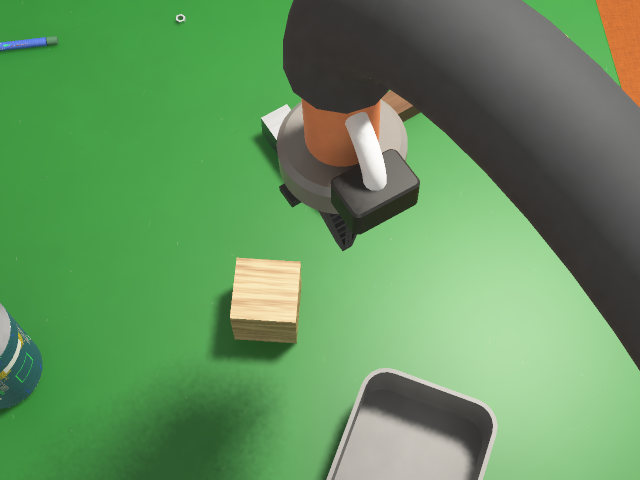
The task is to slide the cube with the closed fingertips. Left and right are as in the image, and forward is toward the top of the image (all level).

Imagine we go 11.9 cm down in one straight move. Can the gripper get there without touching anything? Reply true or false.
true
